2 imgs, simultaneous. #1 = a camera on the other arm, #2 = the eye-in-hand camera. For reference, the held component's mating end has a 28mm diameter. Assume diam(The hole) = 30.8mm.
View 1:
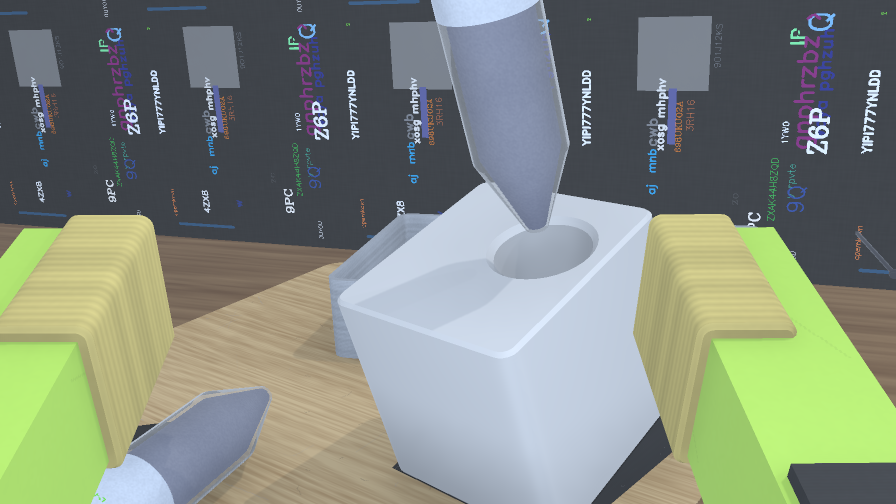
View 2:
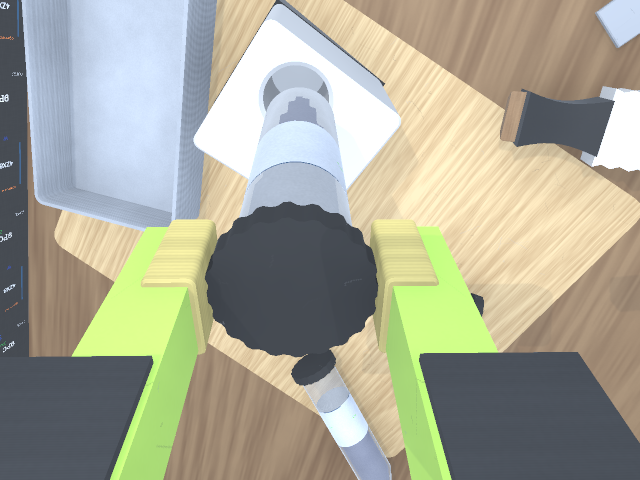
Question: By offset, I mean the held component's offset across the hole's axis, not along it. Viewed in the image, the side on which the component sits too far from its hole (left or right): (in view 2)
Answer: Right

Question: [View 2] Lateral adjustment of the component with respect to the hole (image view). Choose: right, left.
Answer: Left
